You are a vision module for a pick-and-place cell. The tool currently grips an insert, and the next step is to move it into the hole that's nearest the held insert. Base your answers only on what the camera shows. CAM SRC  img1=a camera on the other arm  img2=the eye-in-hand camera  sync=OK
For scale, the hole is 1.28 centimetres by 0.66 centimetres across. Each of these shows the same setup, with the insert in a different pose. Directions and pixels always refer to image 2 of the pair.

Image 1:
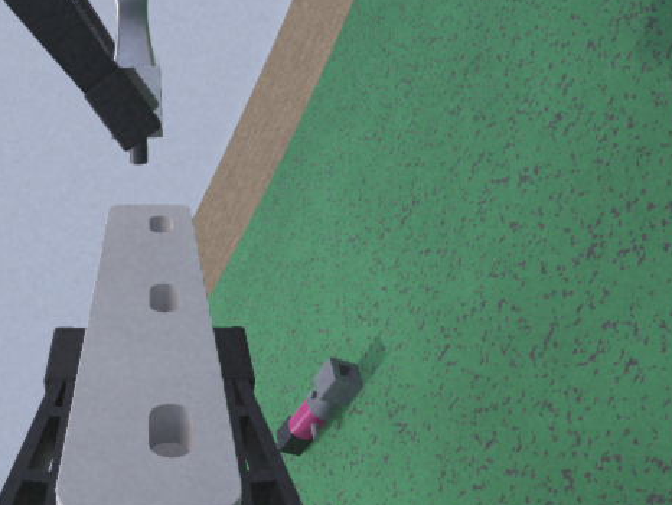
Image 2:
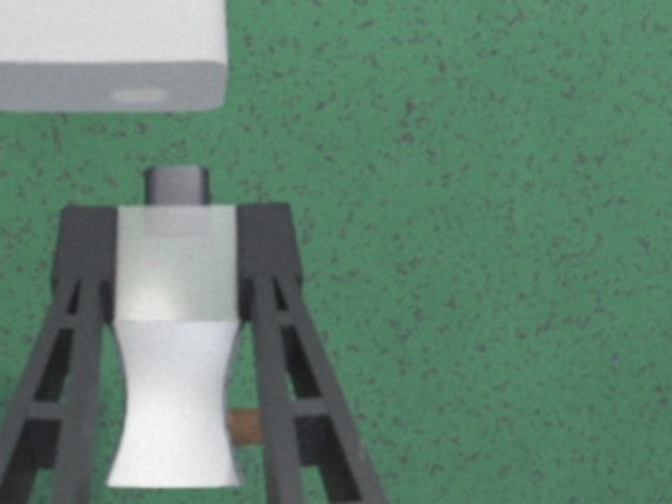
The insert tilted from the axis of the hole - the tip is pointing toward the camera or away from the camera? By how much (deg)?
2 degrees away
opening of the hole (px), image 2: [138, 95]
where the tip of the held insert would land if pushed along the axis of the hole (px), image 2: [175, 82]

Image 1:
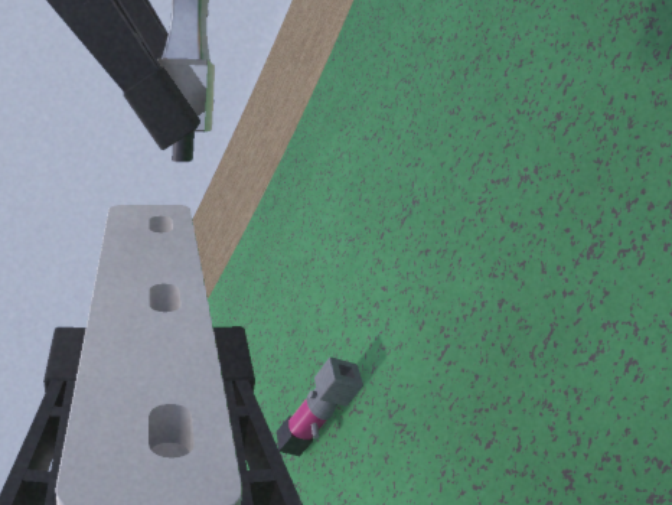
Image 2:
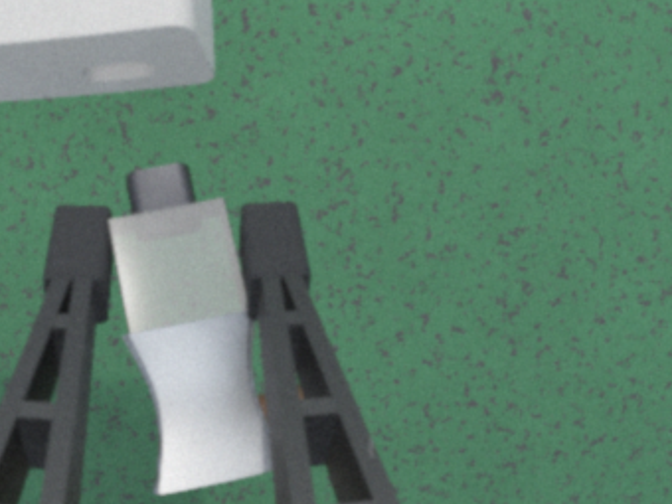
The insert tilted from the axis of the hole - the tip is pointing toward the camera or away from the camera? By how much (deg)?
0 degrees
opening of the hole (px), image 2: [118, 72]
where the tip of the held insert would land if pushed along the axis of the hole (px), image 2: [156, 82]

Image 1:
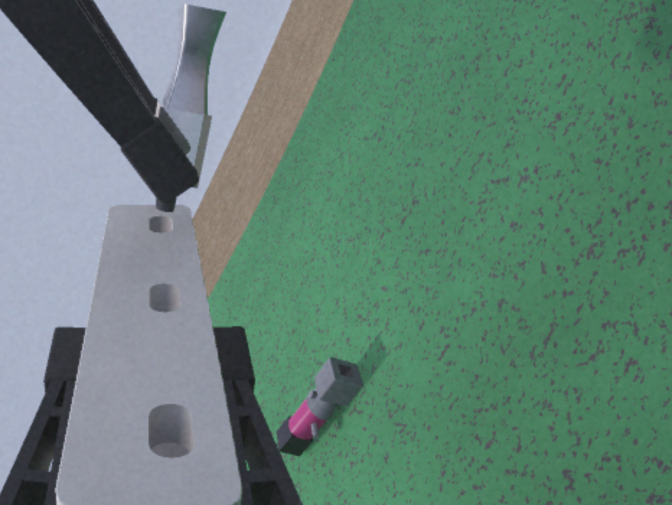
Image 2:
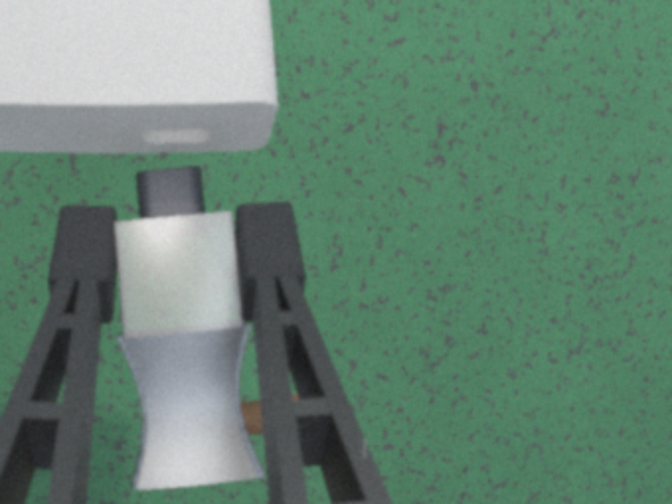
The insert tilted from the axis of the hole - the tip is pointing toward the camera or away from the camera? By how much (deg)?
11 degrees toward
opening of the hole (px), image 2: [176, 136]
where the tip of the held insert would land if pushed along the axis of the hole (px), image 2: [167, 138]

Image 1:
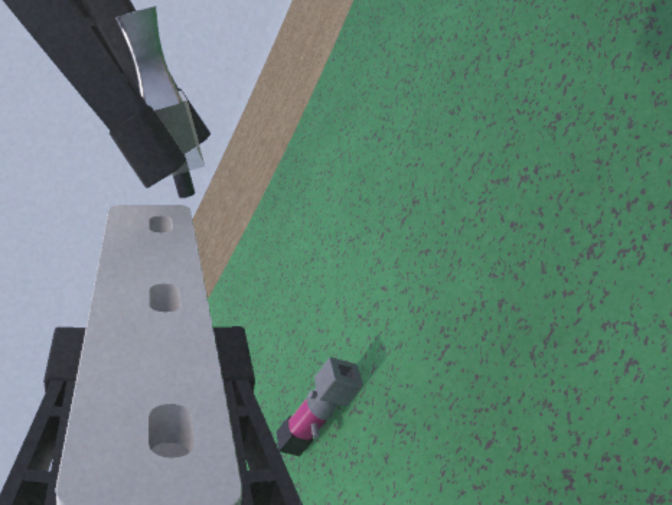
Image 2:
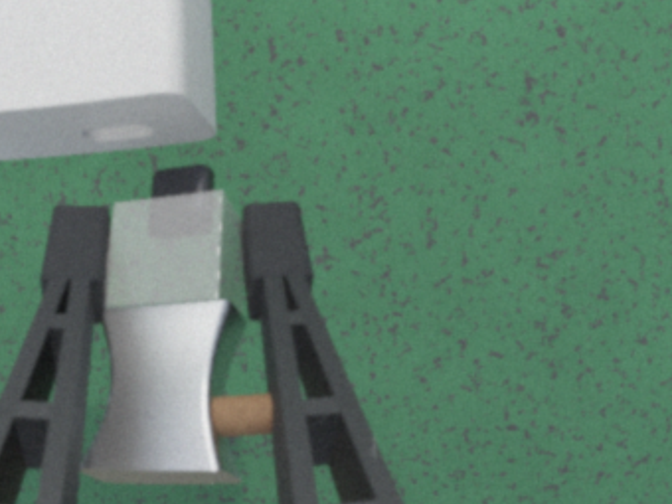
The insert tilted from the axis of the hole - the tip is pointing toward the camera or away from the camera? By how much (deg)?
15 degrees away
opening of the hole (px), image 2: [117, 133]
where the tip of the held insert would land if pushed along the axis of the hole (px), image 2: [183, 140]

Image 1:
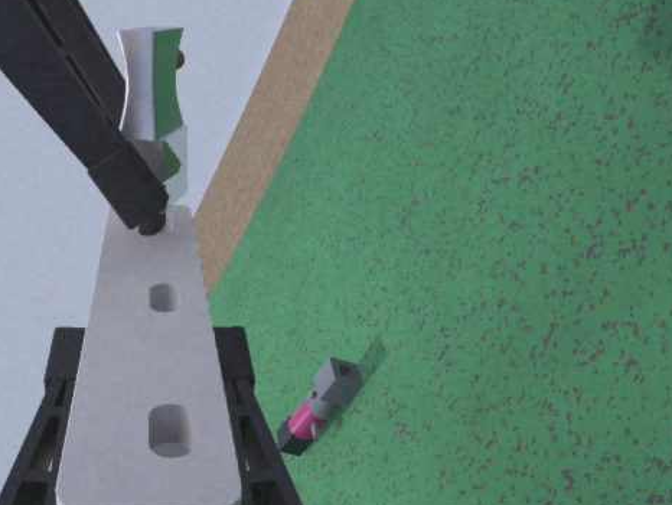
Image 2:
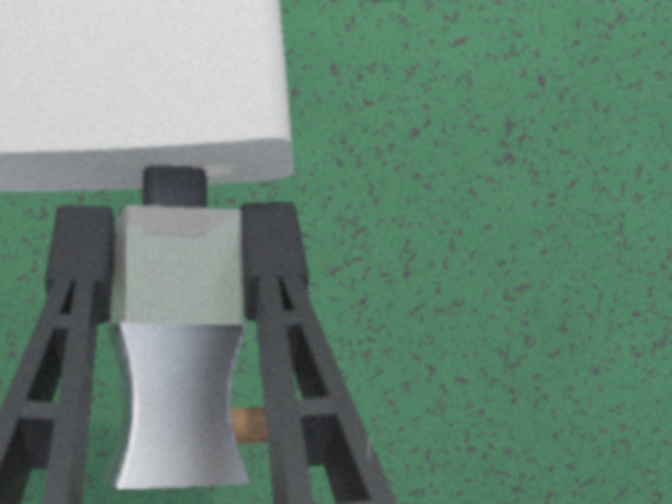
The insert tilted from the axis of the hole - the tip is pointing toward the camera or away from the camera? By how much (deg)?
0 degrees
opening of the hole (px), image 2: [199, 171]
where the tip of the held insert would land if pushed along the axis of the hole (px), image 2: [174, 168]

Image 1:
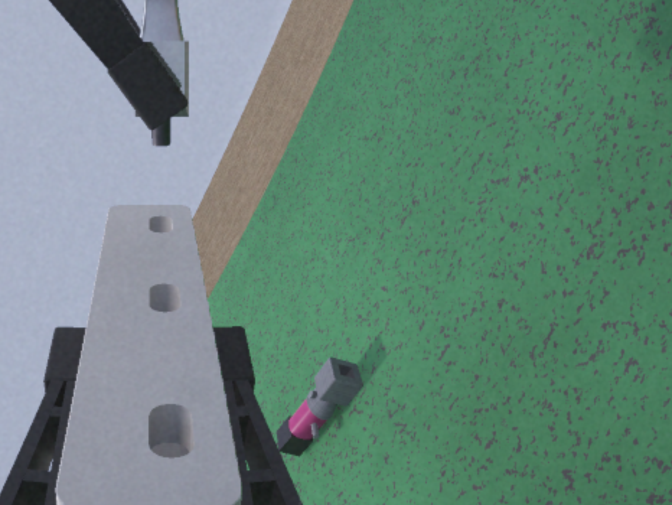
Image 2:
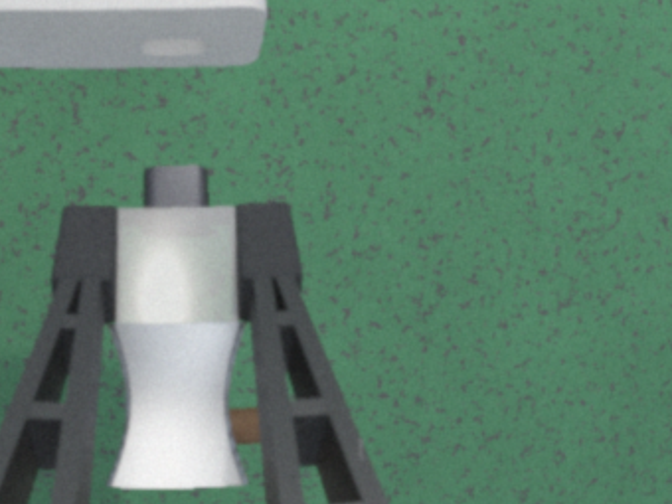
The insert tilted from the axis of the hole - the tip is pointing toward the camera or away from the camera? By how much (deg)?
0 degrees
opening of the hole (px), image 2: [174, 47]
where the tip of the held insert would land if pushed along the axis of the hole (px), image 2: [174, 47]
